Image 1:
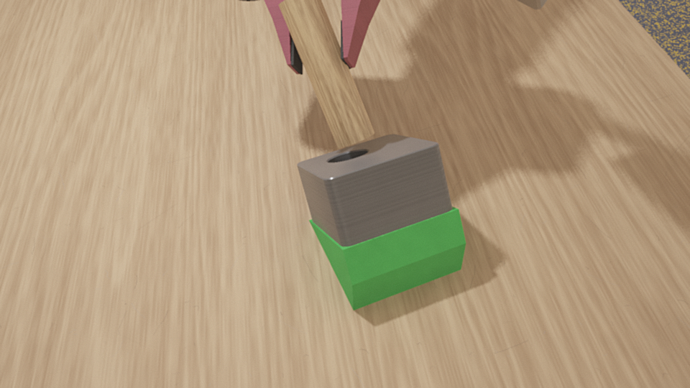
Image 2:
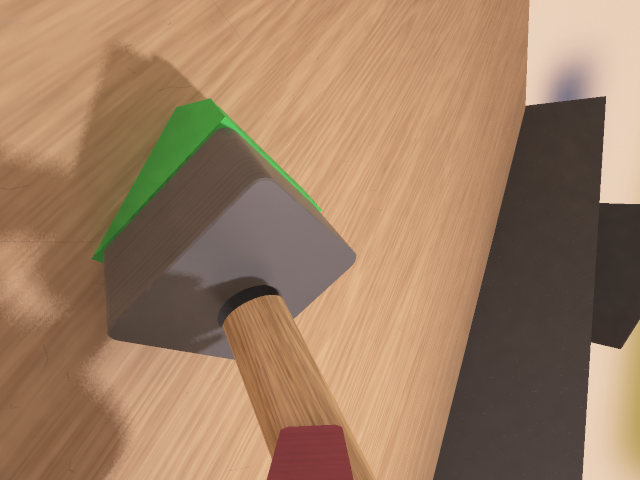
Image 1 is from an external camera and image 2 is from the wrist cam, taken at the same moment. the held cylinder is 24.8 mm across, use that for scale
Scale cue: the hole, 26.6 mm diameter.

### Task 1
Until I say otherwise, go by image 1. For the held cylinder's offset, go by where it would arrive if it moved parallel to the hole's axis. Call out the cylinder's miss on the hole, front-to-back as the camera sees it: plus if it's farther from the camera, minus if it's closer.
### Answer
-2.2 mm
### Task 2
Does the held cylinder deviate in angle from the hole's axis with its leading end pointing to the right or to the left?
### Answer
right
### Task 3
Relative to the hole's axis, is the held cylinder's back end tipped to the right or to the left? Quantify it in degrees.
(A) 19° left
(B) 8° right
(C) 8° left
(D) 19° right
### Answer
C
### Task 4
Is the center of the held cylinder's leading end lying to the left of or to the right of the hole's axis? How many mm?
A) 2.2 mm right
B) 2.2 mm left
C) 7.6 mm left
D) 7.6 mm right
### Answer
D
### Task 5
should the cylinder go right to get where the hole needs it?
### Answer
no
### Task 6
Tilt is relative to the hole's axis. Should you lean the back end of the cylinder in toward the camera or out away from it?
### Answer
toward
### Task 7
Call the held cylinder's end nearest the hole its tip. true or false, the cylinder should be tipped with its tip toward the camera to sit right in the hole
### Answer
false
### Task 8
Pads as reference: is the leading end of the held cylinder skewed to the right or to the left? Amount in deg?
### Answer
right, 15°
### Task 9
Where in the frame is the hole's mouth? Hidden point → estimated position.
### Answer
(347,155)
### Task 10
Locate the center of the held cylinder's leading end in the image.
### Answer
(356,140)
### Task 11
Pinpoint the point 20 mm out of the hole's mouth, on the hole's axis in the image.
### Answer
(339,125)
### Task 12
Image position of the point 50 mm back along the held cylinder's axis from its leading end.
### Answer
(325,64)
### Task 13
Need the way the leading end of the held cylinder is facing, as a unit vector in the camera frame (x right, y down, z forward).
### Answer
[0.38, 0.90, 0.20]
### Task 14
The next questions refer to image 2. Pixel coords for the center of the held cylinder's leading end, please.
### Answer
(254,315)
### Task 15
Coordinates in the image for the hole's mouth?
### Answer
(251,309)
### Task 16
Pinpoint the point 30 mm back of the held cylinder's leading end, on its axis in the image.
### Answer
(287,389)
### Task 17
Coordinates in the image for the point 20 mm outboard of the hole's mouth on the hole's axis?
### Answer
(268,348)
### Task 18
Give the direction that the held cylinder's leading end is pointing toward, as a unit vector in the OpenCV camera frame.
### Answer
[-0.47, -0.71, 0.53]
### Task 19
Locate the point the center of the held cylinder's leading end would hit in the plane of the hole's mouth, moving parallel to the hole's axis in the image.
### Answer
(247,298)
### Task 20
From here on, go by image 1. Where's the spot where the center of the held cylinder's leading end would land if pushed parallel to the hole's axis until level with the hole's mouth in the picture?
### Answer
(359,153)
